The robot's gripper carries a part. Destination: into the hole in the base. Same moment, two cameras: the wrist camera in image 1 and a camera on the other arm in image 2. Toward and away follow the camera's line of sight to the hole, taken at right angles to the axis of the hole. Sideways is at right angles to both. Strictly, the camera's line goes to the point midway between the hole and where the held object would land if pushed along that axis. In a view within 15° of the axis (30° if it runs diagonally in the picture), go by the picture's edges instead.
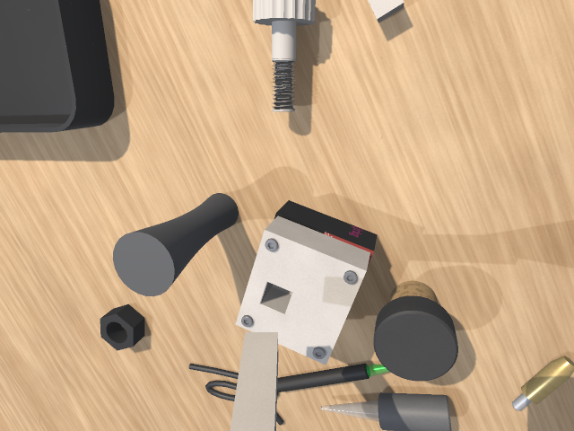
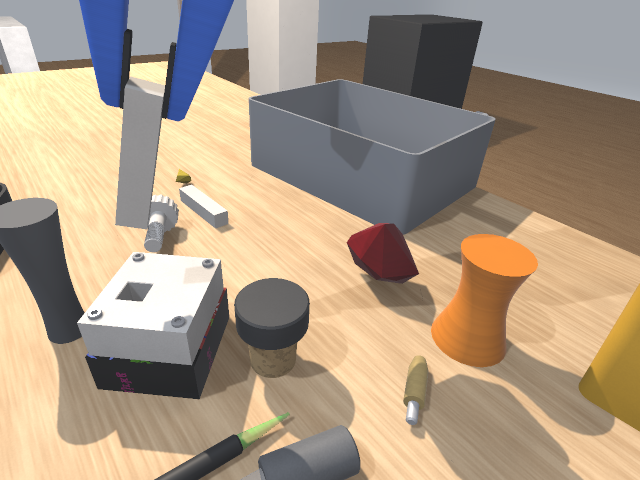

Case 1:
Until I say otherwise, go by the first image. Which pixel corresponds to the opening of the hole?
[276, 298]
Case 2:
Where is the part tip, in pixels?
[261, 345]
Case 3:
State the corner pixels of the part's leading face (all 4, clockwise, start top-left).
[244, 332], [278, 332], [278, 358], [246, 358]
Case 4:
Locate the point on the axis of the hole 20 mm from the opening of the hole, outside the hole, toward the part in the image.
[262, 320]
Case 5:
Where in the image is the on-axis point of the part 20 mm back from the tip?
[258, 384]
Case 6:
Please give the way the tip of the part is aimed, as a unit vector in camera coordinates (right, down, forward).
[0.00, -0.37, 0.93]
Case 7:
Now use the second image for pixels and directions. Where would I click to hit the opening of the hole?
[134, 291]
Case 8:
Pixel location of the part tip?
[133, 219]
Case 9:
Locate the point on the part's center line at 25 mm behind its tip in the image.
[138, 170]
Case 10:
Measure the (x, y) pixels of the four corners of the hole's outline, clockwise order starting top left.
[128, 281], [153, 283], [142, 301], [115, 298]
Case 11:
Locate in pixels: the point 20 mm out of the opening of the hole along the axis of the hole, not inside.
[126, 258]
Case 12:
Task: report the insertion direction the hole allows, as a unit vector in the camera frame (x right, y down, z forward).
[-0.05, 0.83, 0.55]
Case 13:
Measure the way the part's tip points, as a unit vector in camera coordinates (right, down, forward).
[-0.32, 0.78, 0.54]
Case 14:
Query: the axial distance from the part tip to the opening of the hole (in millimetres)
39.7
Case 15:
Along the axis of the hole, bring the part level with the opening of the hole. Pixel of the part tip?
[149, 287]
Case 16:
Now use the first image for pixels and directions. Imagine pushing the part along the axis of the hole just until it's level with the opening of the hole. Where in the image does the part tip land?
[288, 296]
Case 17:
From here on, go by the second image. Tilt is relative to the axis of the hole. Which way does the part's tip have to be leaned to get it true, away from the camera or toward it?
Toward
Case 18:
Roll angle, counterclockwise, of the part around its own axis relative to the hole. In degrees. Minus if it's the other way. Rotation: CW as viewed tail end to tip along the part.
17
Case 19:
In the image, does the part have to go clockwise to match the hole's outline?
Yes.
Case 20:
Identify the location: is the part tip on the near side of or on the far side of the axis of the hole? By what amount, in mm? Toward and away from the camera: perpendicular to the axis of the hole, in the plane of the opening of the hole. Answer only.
0.4 mm to the far side
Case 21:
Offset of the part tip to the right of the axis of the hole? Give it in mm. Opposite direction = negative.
6.7
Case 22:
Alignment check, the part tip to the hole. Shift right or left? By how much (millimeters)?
6.7 mm left
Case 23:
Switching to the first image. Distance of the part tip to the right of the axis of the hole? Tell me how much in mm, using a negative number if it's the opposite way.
4.8
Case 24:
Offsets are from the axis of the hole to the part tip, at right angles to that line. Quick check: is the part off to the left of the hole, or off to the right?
It's off to the right.
